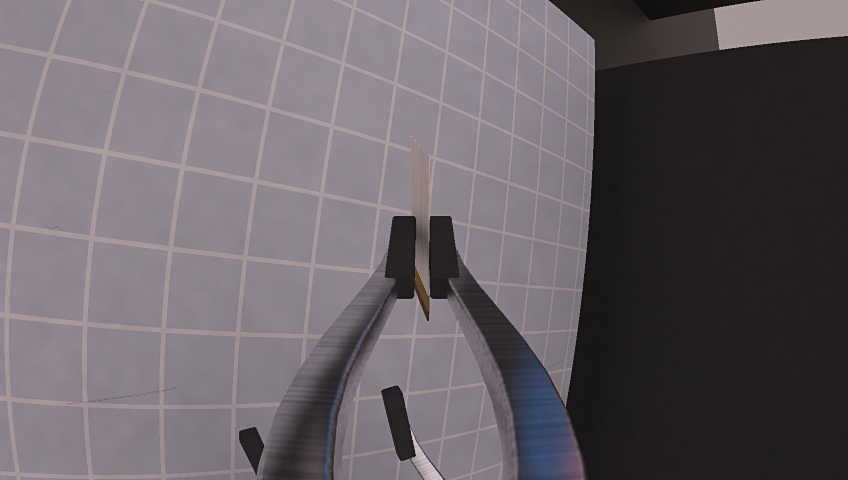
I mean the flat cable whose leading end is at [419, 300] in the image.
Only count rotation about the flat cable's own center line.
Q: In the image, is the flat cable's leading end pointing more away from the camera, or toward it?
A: Away
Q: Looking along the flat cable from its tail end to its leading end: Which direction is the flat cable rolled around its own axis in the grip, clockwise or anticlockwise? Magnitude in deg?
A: Anticlockwise, 13°
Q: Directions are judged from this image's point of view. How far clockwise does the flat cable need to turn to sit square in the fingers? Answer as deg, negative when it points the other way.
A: 13
